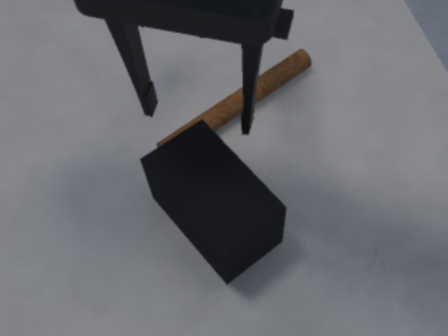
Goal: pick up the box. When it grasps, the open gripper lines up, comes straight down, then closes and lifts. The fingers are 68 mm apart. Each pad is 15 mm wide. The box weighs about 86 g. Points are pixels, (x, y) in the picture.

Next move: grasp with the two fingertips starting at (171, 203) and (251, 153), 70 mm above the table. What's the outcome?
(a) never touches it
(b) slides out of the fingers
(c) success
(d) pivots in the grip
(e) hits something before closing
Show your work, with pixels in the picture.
Way in: clear.
Between the pads: nothing. They close 9 mm short of it.
Answer: a
